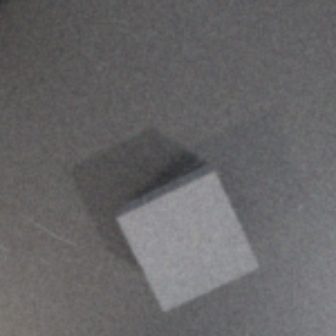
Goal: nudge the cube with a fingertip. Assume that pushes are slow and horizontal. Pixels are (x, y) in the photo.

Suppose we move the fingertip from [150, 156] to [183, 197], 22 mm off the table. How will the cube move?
It slides, and turns clockwise by about 20° (seen from above).
